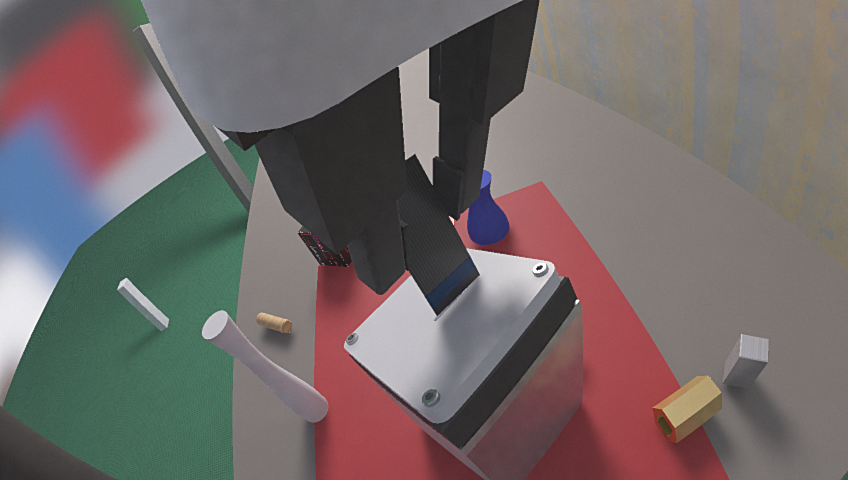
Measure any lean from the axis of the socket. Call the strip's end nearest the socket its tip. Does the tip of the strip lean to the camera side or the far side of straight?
It leans to the camera side, by 2°.
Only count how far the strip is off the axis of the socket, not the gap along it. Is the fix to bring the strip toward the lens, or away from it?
Away from the lens, 1 mm.
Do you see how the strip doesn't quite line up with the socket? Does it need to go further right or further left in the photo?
It needs to go further left.
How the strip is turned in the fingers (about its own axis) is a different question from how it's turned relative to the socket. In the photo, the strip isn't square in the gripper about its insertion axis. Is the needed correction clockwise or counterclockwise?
Counterclockwise
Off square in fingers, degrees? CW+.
+3°
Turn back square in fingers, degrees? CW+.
-3°
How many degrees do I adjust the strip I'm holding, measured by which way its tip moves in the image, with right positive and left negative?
3°
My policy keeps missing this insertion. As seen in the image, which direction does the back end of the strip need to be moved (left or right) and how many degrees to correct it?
Left, 3 degrees
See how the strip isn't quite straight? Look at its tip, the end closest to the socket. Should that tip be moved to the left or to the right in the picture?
Right
